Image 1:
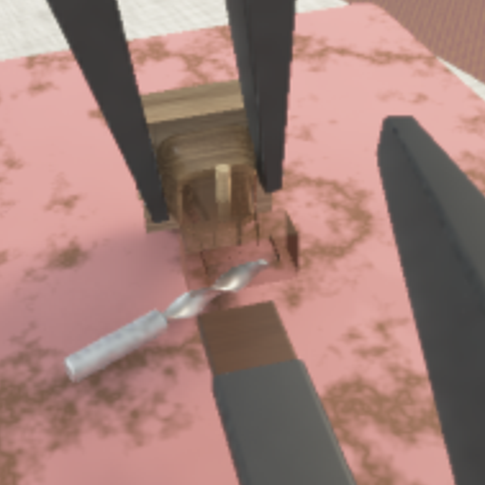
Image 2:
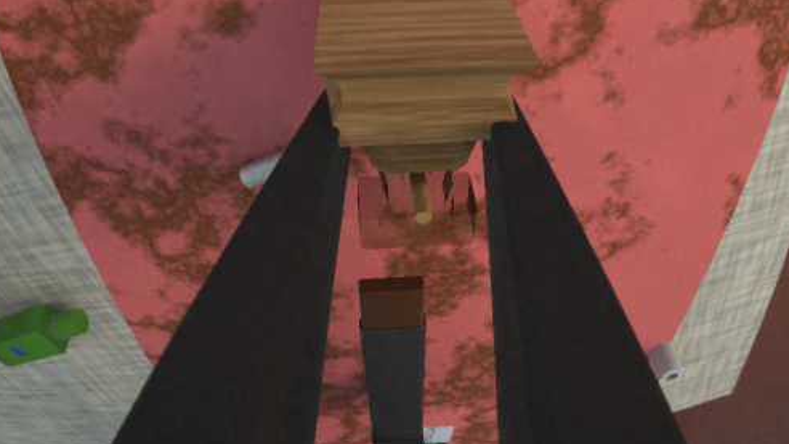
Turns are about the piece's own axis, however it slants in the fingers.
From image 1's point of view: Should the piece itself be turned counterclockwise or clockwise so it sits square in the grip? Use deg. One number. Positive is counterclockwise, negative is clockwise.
6
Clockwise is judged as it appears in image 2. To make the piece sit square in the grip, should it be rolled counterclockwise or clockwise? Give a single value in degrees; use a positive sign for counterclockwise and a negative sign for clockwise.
-6
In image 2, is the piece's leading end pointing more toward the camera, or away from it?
Away
